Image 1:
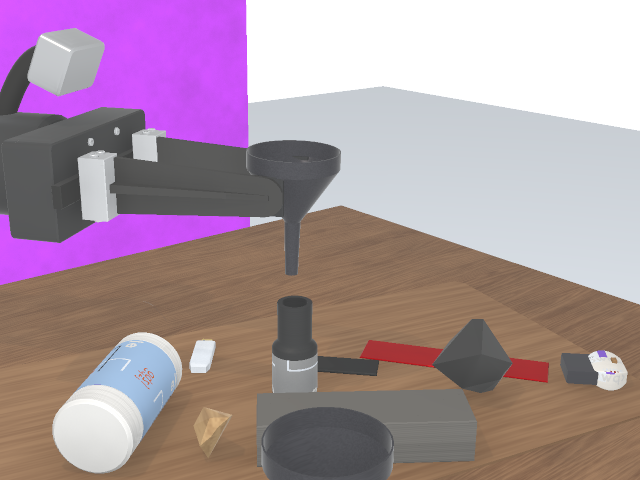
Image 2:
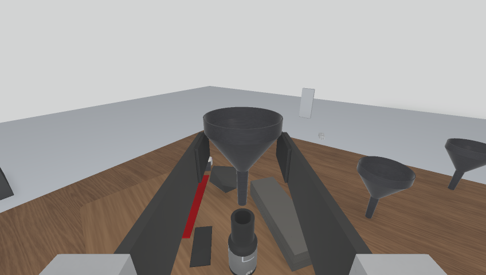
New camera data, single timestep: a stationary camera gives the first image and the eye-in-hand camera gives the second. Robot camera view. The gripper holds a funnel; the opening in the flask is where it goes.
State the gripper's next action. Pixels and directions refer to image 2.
Move the funnel 2.3 mm to the far side. Then push it straight in.
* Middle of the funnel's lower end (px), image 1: (291, 273)
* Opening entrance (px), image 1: (294, 302)
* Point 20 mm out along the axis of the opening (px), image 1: (294, 272)
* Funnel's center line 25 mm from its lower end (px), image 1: (292, 235)
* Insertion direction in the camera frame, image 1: [-0.01, 0.95, 0.32]
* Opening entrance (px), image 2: (242, 217)
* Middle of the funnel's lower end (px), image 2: (242, 202)
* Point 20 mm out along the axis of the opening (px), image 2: (242, 199)
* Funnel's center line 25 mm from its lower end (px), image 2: (242, 178)
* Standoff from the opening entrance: 19.0 mm
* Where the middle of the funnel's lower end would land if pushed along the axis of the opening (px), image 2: (242, 219)
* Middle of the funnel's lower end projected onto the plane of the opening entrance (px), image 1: (291, 301)
